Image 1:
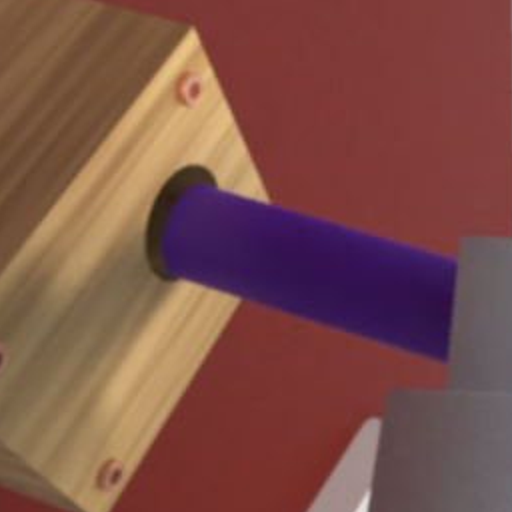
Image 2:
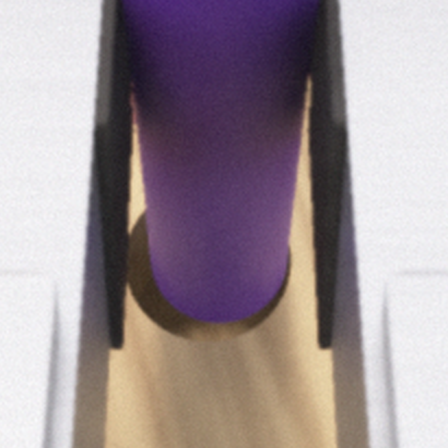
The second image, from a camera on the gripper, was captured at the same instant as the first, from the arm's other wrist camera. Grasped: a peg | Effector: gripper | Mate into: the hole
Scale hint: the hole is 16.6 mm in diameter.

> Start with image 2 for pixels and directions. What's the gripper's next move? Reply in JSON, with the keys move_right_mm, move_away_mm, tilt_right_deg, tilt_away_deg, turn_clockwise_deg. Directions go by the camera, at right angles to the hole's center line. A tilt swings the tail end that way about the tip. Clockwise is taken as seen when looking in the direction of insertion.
{"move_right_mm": -1.1, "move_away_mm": 0.0, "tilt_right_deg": 0, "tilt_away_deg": 0, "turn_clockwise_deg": 0}
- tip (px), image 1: [193, 232]
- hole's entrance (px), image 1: [184, 223]
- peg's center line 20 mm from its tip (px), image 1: [323, 272]
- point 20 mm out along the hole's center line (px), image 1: [315, 263]
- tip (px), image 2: [219, 256]
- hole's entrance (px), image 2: [207, 259]
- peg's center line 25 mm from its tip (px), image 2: [219, 168]
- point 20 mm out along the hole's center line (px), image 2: [206, 192]
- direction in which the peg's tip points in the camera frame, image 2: [0.00, 0.43, 0.90]
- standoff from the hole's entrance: 1.1 mm
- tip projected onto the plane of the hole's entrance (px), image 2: [219, 260]
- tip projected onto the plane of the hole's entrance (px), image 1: [186, 229]

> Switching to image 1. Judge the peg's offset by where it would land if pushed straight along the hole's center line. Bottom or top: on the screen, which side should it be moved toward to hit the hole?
top

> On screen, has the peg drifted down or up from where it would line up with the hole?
Down
